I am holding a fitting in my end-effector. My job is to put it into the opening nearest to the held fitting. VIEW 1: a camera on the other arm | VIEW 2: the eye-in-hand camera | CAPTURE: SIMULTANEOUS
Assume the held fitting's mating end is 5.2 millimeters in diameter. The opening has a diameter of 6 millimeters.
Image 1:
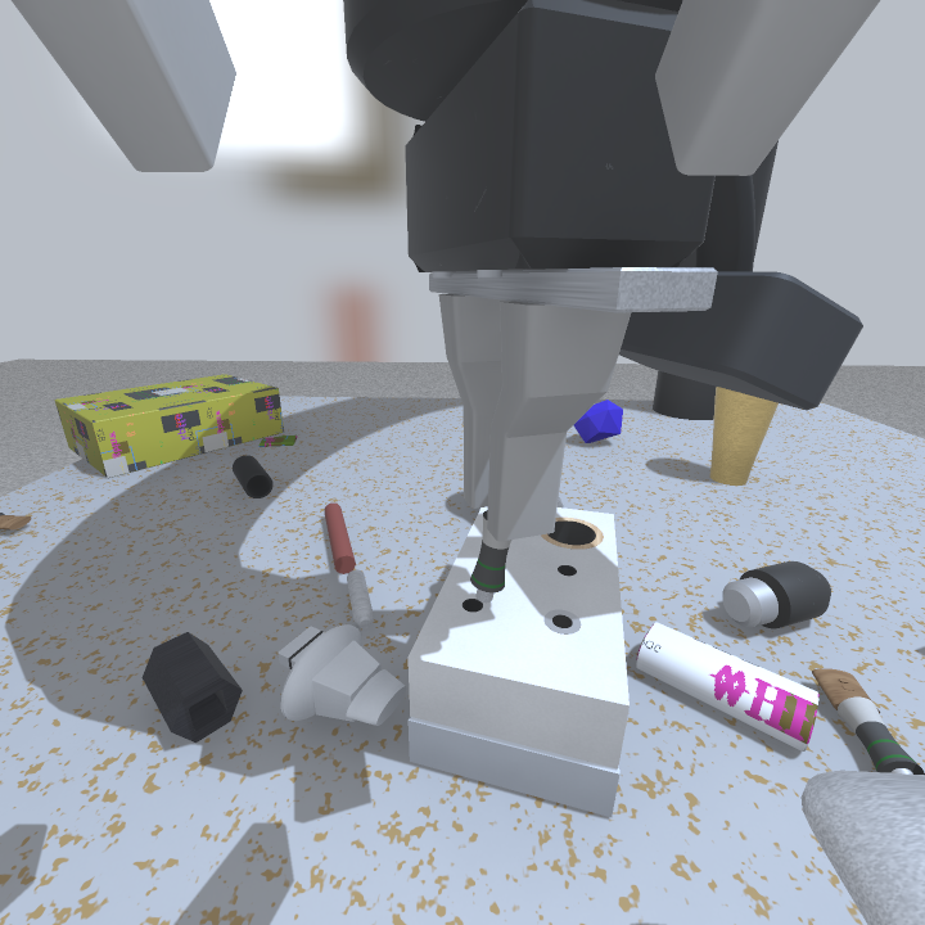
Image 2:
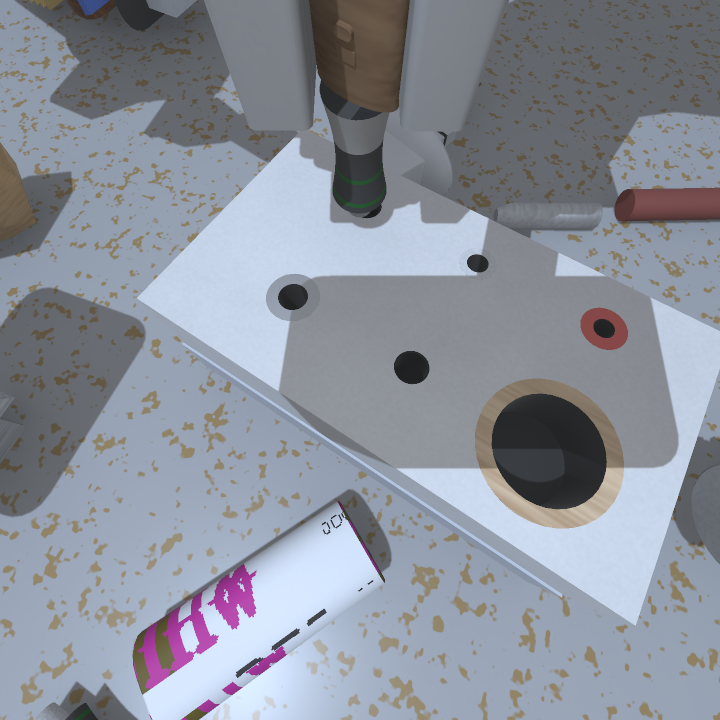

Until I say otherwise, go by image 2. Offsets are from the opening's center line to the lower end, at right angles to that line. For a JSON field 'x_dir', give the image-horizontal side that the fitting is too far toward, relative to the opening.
left
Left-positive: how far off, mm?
1.5 mm
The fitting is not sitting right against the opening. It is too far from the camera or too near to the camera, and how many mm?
Too near to the camera, by 3.1 mm.
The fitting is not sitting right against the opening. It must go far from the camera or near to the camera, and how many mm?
Far from the camera, by 3.1 mm.
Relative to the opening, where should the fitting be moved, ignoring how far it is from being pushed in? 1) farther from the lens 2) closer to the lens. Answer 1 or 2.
1
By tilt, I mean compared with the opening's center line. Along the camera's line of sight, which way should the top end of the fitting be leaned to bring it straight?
Away from the camera
